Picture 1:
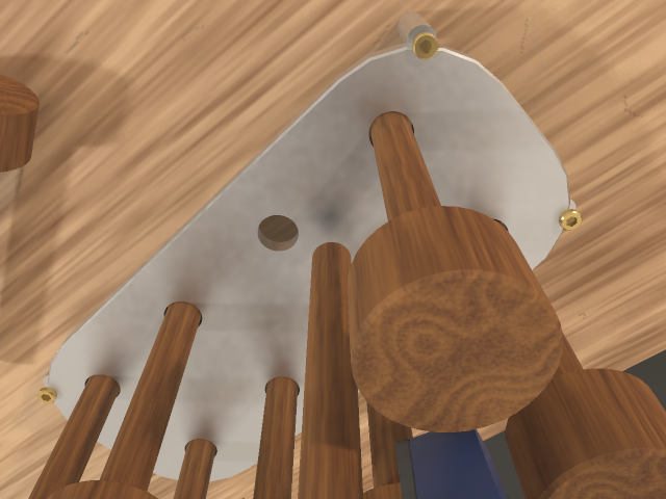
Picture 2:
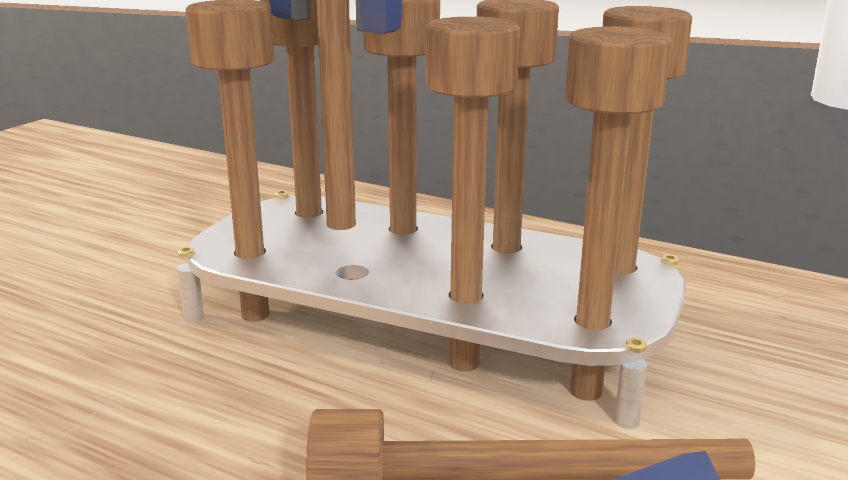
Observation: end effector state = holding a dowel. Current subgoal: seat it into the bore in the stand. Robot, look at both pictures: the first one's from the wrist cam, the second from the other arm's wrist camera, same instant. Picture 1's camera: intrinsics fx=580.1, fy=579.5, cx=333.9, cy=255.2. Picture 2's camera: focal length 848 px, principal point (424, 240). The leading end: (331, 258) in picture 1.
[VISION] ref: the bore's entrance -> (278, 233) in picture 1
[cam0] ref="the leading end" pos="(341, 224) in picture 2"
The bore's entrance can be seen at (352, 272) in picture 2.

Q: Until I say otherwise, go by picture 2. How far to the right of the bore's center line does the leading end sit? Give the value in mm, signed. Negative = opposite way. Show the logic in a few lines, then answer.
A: Leading end at (341, 224), bore at (352, 272)
Gap along the axis ≈ 8.0 mm
Pushed straight in, it lands at (342, 254)
Its miss has a component of 9.2 px to the left
Scale that way ≈ 4.25 px/mm
Offset = 9.2 / 4.25 = 2.2 mm
Answer: -2.2
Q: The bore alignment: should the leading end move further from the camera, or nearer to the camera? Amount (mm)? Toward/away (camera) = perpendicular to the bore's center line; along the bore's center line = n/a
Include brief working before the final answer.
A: Picture 2: leading end at (341, 224), bore at (352, 272)
Picture 1: leading end at (331, 258), bore at (278, 233)
Let g be the gap along the axis, d the offset away from picture 2's camera, and s the offset to the right in picture 2
s ≈ -2.2 mm
In picture 2 it looks 11.4 mm out along the axis: 0.9 g + 0.44 d = 11.4
In picture 1 it looks 10.0 mm across the axis (right is positive): 0.99 d - 0.12 s = 10.0
Solving: g = 7.9 mm, d = 9.8 mm
Answer: nearer, 9.8 mm
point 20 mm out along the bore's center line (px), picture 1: (268, 294)
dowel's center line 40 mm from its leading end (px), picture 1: (330, 434)
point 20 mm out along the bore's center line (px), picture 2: (349, 191)
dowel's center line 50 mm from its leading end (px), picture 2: (333, 8)
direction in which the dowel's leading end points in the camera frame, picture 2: [-0.01, 0.91, 0.41]
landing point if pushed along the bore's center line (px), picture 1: (331, 237)
